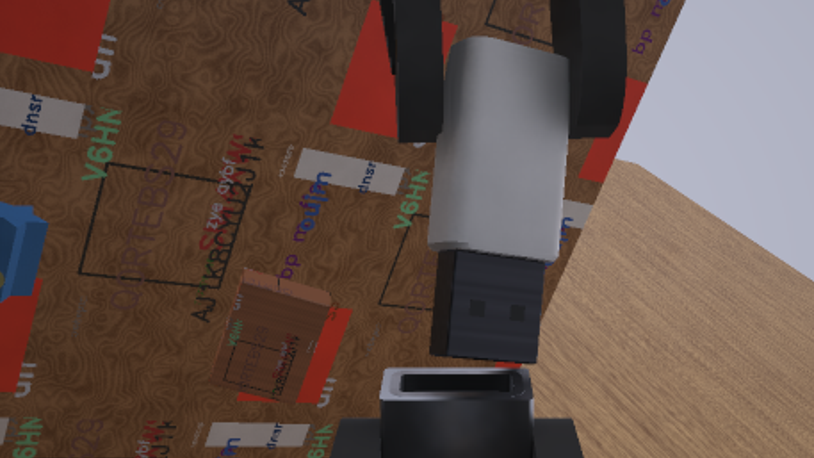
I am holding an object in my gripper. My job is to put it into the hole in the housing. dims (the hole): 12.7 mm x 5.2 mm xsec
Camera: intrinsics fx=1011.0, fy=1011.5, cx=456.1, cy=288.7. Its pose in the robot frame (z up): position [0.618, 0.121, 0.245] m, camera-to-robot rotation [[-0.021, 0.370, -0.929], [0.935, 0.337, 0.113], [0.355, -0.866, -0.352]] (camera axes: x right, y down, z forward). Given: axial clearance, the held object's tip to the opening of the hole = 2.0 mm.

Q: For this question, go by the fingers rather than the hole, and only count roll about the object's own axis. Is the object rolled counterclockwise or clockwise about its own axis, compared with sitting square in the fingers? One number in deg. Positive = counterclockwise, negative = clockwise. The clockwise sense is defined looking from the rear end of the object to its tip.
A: 24
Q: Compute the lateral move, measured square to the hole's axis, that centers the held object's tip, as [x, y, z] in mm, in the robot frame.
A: [2.1, -2.9, -0.9]
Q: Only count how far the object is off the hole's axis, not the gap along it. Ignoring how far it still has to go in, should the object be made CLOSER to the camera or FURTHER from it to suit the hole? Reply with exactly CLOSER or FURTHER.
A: CLOSER
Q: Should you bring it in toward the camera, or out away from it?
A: In toward the camera
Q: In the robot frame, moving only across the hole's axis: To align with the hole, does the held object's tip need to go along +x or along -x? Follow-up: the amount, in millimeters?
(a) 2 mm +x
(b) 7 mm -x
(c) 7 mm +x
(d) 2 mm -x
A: a
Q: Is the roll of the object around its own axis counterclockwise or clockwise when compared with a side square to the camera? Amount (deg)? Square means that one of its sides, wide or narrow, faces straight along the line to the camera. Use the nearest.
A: 30 degrees counterclockwise
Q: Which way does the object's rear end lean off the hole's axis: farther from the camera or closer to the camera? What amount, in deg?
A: 21 degrees farther
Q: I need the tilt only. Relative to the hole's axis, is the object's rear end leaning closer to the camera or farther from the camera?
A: Farther
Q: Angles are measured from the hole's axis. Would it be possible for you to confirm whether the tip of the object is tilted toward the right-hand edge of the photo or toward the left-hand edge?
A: It is tilted toward the left-hand edge.
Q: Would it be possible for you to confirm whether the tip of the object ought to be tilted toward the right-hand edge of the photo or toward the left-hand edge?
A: It ought to be tilted toward the right-hand edge.
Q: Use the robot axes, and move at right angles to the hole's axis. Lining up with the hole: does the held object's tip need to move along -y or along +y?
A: -y
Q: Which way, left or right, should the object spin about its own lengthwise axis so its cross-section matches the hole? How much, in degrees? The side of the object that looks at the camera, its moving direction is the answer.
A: 28 degrees left
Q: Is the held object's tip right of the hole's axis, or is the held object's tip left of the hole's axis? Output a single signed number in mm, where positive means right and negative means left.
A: 3
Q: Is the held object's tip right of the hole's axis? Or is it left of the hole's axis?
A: Right
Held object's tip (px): [483, 360]
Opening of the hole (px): [456, 383]
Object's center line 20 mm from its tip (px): [498, 187]
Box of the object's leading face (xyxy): [427, 355, 537, 365]
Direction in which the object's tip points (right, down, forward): [-0.09, 0.99, -0.06]
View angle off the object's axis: 90 degrees
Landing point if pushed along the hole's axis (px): [483, 376]
